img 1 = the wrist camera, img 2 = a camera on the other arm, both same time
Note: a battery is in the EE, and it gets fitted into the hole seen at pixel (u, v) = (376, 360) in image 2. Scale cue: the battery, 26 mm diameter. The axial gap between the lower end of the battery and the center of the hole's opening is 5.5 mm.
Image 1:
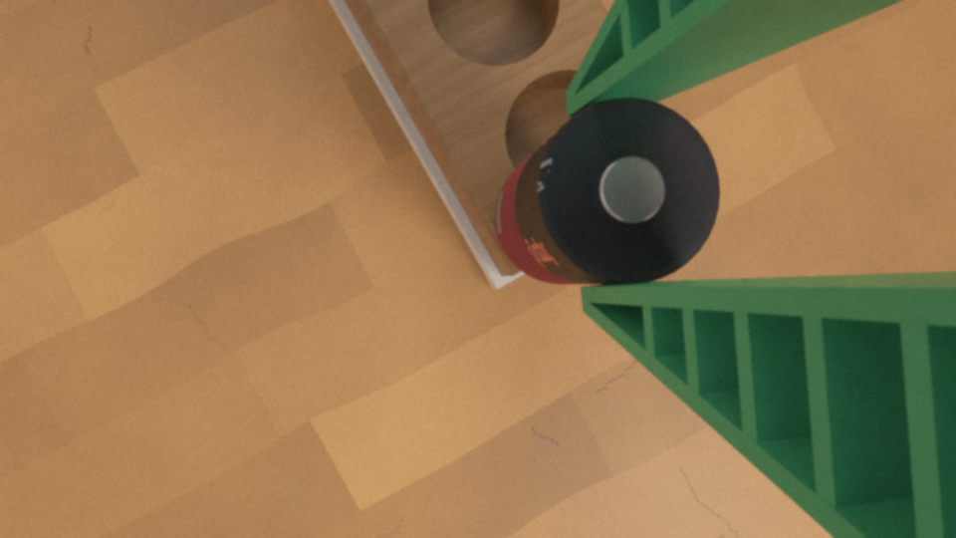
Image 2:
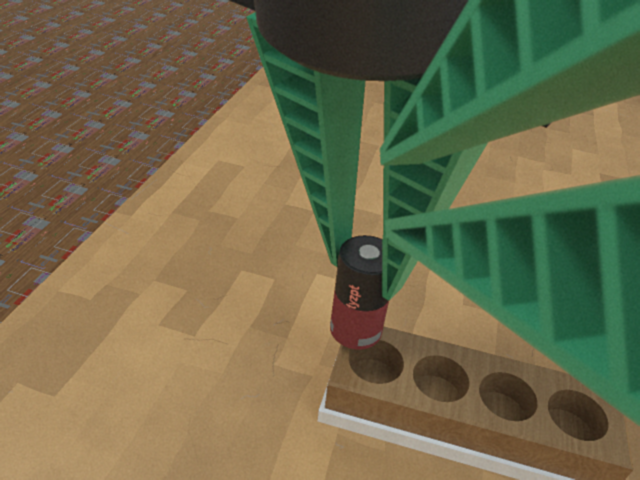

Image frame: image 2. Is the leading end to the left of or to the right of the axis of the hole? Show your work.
Leading end at (355, 329), hole at (376, 360)
Gap along the axis ≈ 5.5 mm
Pushed straight in, it lands at (354, 336)
Its miss has a component of 25.8 px to the left
Scale that way ≈ 2.05 px/mm
Offset = 25.8 / 2.05 = 12.6 mm
=> Left
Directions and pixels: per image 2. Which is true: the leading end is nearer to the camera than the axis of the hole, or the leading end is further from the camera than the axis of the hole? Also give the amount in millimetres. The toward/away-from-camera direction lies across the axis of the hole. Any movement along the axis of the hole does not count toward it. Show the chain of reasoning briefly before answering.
Image 2: leading end at (355, 329), hole at (376, 360)
Image 1: leading end at (560, 218), hole at (570, 135)
Let g be the gap along the axis, d the offset away from image 2's camera, and s the offset to the right in image 2
s ≈ -12.6 mm
In image 2 it looks 12.6 mm out along the axis: 0.63 g + 0.77 d + 0.03 s = 12.6
In image 1 it looks -11.5 mm out along the axis: 0.26 g - 0.96 d + 0.1 s = -11.5
Solving: g = 5.7 mm, d = 12.2 mm
=> Further, 12.2 mm
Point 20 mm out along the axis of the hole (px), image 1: (593, 116)
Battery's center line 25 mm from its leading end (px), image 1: (589, 206)
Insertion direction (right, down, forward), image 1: [-0.10, 0.01, 0.99]
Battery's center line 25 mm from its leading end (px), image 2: (362, 293)
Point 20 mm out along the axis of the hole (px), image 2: (382, 333)
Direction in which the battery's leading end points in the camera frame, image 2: [-0.08, 0.76, 0.64]
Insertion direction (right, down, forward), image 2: [-0.07, 0.76, 0.64]
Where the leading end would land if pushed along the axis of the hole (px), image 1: (555, 220)
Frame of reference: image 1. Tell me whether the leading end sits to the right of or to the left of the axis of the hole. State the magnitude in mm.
Left, 3.2 mm
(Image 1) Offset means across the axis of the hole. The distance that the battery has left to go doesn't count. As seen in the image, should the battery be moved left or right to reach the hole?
Right
